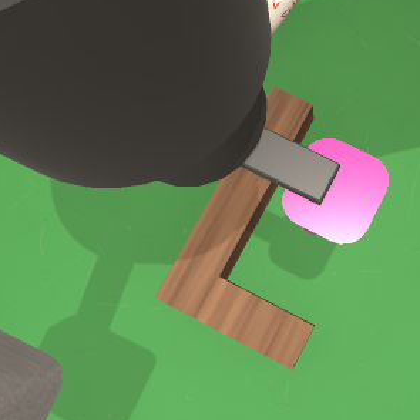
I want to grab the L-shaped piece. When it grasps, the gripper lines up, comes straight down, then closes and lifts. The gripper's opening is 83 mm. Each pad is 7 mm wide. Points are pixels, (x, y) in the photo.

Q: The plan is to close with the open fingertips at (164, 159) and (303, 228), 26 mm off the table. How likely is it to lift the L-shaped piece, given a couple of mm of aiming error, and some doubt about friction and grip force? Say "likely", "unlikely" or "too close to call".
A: unlikely
